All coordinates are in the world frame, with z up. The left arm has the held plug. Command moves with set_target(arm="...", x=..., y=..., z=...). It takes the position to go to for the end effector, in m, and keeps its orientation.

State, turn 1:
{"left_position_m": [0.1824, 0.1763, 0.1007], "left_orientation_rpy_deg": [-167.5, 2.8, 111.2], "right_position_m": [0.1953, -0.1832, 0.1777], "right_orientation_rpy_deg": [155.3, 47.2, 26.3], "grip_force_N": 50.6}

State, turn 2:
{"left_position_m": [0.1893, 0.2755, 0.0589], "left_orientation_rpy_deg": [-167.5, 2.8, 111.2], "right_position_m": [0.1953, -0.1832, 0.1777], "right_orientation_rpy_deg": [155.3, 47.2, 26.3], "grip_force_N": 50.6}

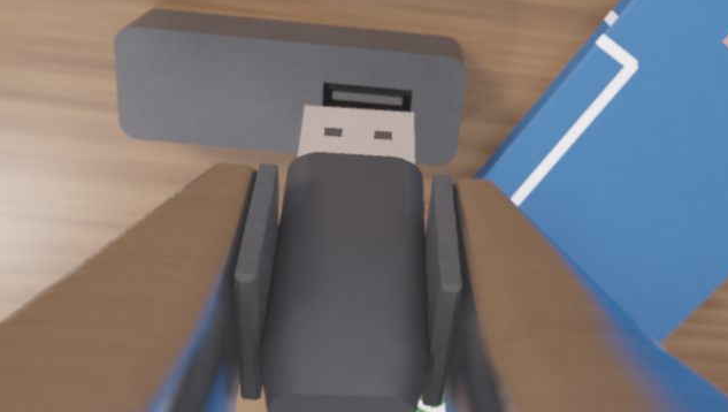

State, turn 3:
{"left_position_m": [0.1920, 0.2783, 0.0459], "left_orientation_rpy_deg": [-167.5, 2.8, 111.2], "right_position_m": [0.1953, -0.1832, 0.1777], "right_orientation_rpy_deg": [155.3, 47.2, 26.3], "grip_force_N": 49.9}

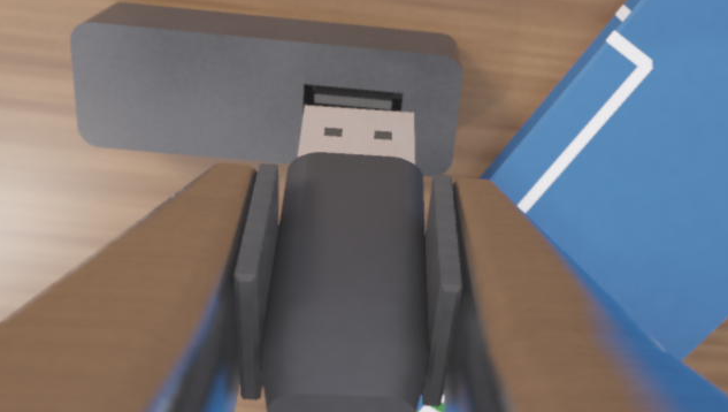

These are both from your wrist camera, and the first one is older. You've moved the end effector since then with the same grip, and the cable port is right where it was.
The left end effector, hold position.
set_target(arm="left", x=0.1920, y=0.2783, z=0.0459)

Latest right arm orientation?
[155.3, 47.2, 26.3]
